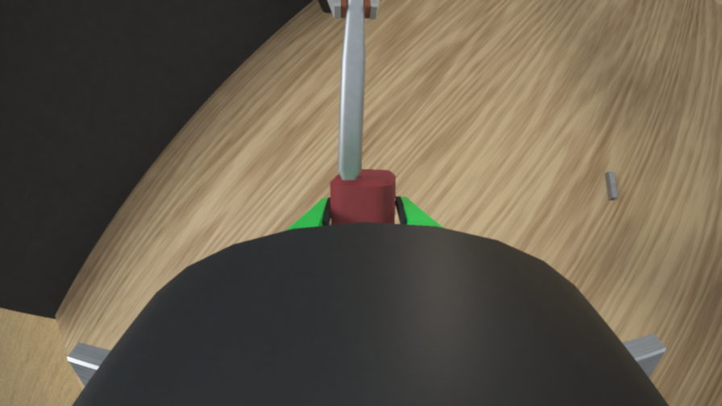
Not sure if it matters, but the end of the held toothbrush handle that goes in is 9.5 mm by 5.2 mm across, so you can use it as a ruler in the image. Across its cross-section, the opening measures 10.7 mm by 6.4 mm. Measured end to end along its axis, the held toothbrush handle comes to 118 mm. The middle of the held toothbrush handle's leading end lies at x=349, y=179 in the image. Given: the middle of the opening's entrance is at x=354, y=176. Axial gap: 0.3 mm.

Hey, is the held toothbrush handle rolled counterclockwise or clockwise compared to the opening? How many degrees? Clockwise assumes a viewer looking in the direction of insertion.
14° counterclockwise
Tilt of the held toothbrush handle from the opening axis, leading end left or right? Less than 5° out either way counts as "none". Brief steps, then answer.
Leading end at x=349, y=179
50 mm back along its center line: x=353, y=52
If it were straight, that would be at x=348, y=51
The difference has a component of 5.5 px right
At about 2.62 px/mm, that's 5.5 / 2.62 = 2.1 mm
Its back end leans asin(2.1 / 50) = 2° that way, so its leading end points left
Answer: none
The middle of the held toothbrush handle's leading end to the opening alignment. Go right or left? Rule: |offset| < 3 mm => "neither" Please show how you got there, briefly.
Leading end at x=349, y=179, opening at x=354, y=176
Gap along the axis ≈ 0.3 mm
Pushed straight in, it lands at x=349, y=180
Its miss has a component of 5.4 px left
Scale that way ≈ 2.49 px/mm
Offset = 5.4 / 2.49 = 2.2 mm
Answer: neither
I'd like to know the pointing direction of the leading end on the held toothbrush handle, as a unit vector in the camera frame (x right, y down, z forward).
[-0.04, 0.98, 0.21]
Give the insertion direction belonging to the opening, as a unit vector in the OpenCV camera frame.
[0.00, 0.96, 0.26]
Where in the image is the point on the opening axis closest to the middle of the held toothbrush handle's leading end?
x=354, y=176
